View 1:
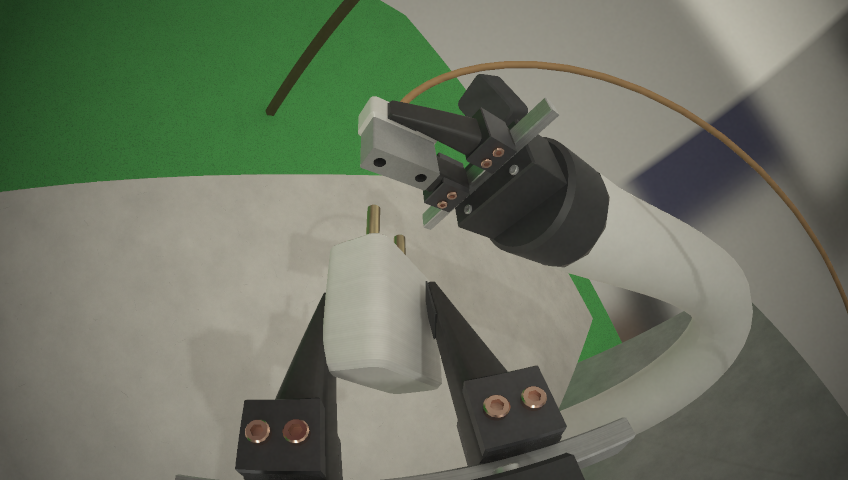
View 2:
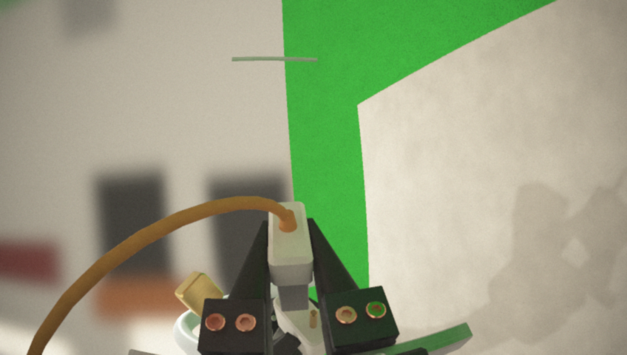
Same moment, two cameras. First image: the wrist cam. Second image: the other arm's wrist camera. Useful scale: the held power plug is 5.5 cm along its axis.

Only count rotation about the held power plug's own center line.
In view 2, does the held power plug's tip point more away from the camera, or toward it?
Toward

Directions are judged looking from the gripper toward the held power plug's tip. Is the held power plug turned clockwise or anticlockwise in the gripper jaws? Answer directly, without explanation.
Anticlockwise

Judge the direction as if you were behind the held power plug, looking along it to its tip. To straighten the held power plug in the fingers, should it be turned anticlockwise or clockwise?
Clockwise

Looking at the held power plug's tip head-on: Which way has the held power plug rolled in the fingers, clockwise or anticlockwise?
Clockwise
